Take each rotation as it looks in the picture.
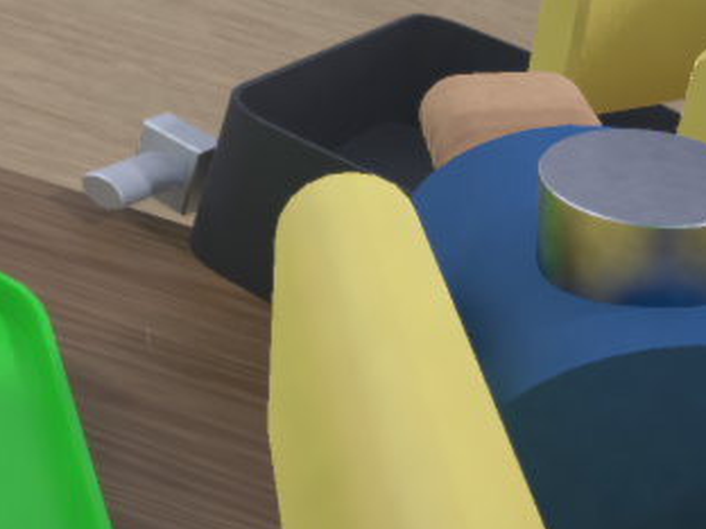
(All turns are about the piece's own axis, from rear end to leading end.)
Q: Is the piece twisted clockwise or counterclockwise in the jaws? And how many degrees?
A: counterclockwise, 5 deg

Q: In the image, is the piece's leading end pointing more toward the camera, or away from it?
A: away
